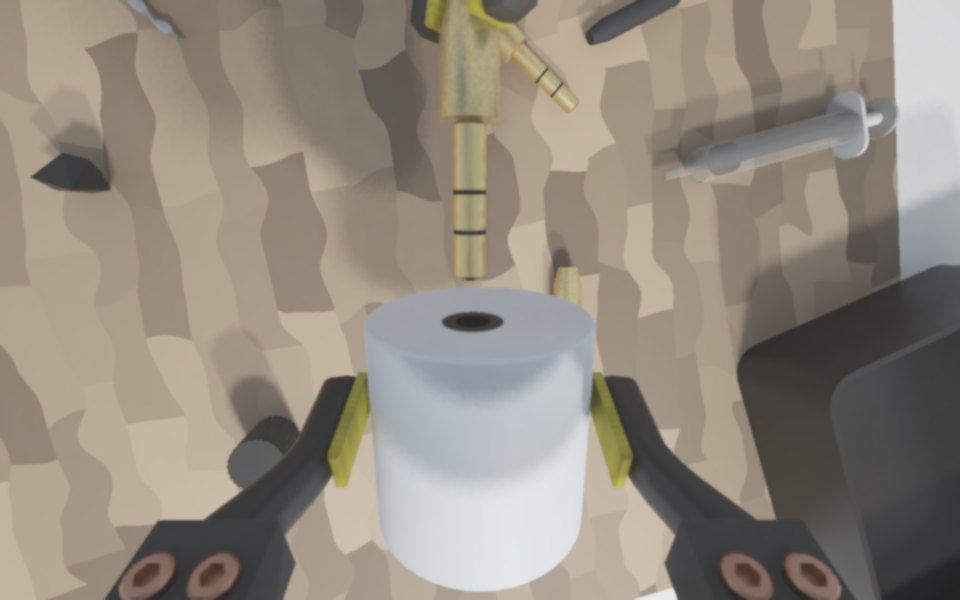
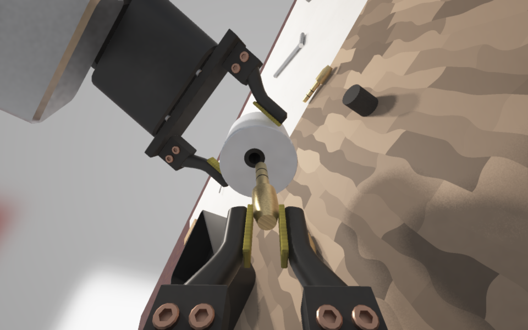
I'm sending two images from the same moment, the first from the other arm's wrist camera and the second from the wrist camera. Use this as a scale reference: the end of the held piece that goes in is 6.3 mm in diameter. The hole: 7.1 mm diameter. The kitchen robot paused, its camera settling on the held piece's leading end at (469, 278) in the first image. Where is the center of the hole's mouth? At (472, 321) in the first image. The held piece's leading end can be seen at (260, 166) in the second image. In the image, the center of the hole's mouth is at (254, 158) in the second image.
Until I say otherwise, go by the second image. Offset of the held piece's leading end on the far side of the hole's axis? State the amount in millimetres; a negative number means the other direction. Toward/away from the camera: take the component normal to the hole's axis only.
2.1

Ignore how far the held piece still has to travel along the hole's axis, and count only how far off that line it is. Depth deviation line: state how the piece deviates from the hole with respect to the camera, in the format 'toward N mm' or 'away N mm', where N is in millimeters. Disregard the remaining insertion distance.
away 2.1 mm

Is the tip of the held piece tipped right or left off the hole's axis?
left

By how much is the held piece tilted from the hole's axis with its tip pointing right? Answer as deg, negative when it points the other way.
-2

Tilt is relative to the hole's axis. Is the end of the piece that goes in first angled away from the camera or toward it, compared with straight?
toward

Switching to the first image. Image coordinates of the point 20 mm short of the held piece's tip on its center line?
(469, 176)

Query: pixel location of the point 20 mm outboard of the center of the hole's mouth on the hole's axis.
(472, 219)

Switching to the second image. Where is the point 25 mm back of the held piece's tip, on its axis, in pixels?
(263, 188)

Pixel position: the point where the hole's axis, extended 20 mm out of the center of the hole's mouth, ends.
(254, 171)

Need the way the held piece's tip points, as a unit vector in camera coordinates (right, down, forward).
[-0.06, -0.40, 0.91]

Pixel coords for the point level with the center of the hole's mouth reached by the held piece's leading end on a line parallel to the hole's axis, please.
(260, 161)

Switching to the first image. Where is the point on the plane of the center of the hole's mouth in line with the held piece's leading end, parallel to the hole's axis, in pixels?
(469, 314)

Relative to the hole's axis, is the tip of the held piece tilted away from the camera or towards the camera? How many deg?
2 degrees towards

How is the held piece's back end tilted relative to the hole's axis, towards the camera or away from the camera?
away
